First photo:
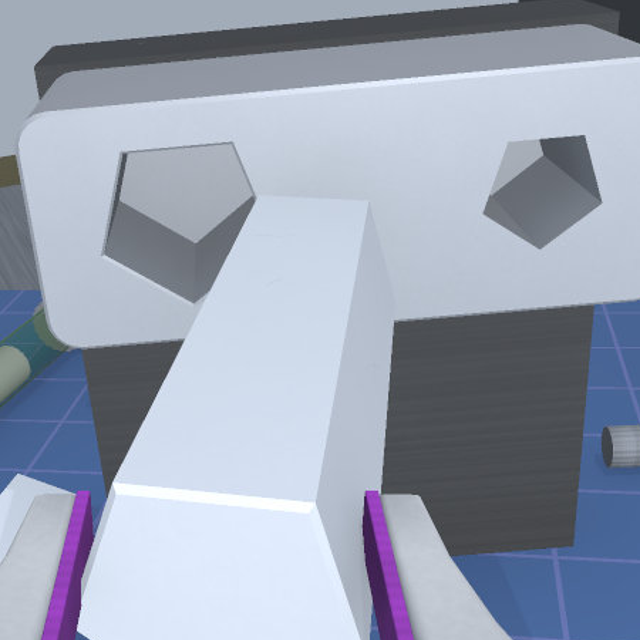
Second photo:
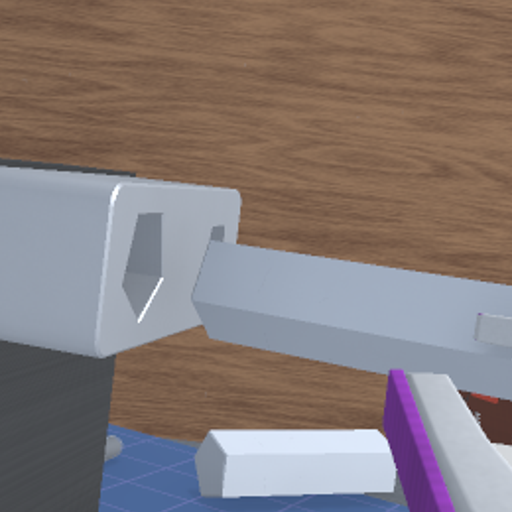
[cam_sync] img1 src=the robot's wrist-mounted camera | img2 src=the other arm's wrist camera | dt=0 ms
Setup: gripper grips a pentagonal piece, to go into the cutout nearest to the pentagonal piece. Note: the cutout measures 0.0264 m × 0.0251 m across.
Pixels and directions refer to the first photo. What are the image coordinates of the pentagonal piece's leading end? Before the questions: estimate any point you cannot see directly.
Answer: (310, 267)
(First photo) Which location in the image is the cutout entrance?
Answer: (184, 221)
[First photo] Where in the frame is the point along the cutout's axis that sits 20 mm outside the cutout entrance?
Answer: (181, 266)
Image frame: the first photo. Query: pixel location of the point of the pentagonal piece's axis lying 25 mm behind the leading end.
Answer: (289, 340)
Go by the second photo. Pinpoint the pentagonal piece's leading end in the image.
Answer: (216, 285)
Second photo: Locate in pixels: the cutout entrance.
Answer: (146, 262)
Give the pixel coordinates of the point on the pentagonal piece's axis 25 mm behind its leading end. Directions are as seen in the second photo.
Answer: (309, 301)
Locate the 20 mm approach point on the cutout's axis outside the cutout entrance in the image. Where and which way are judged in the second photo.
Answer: (228, 274)
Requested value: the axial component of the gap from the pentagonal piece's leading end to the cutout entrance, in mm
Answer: 12.2
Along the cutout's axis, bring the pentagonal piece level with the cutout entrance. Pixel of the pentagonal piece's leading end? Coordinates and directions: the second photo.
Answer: (169, 278)
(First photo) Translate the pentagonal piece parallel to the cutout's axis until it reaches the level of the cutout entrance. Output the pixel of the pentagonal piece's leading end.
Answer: (303, 240)
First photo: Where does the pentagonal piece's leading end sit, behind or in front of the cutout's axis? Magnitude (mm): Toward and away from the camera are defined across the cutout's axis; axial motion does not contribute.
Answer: 5.1 mm behind
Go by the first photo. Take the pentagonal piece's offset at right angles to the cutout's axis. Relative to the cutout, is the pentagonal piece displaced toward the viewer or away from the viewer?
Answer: Away from the viewer
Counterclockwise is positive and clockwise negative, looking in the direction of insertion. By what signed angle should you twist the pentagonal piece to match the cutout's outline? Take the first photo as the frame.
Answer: +5°
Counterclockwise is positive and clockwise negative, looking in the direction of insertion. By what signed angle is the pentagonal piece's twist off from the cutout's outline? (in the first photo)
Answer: -5°
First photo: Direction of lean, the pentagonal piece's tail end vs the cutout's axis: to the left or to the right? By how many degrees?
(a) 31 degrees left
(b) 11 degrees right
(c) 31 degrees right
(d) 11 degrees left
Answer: d
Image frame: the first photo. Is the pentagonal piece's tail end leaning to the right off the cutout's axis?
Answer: no
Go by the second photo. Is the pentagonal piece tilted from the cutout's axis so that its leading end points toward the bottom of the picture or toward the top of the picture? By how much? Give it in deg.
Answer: 1 degree up
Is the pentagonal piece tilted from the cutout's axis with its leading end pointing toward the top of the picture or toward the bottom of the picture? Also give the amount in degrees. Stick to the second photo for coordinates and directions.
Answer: 1 degree up
